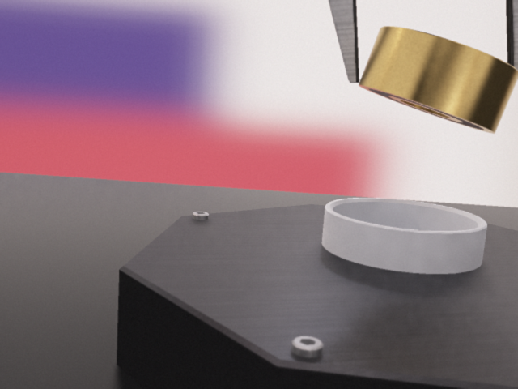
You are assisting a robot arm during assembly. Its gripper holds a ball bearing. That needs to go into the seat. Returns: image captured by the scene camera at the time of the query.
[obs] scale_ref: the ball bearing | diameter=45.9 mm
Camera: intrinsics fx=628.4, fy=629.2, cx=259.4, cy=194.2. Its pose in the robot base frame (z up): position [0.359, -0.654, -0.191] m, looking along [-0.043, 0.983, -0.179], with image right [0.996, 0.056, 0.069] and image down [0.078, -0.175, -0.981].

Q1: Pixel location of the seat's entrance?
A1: (404, 212)
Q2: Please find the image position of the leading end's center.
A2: (425, 109)
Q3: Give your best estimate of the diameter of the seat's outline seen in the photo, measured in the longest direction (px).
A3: 147
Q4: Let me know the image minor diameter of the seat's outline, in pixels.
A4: 27
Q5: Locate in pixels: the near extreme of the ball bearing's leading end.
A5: (427, 105)
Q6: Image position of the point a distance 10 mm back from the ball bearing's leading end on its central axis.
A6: (436, 79)
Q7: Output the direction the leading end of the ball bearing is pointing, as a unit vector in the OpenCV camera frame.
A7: [-0.34, 0.93, 0.16]
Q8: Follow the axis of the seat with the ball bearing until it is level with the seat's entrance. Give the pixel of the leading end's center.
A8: (413, 210)
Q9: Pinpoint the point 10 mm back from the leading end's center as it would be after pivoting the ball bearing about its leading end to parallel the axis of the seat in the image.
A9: (428, 77)
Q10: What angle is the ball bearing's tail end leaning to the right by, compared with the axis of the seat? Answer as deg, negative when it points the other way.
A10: 15
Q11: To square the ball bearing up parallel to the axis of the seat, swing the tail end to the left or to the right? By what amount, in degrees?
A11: 15° left
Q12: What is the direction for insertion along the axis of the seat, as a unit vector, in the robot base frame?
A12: [0.00, 0.00, -1.00]
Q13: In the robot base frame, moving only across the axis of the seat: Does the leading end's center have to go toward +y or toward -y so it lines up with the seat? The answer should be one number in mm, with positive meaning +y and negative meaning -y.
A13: -5.9
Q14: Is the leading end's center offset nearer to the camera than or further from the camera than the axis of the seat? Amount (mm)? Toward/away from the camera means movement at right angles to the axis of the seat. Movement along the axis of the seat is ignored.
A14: 6.5 mm further
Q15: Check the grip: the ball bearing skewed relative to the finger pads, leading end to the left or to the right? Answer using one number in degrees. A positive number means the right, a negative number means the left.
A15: -23
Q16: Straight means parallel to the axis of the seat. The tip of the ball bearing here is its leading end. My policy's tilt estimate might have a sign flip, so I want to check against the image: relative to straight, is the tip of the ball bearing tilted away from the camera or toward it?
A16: The tip is tilted toward the camera.
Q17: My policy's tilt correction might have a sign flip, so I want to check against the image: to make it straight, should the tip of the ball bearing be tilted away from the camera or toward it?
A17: The tip should be tilted away from the camera.
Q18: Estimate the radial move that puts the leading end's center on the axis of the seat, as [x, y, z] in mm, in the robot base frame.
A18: [-4.0, -5.9, 0.0]
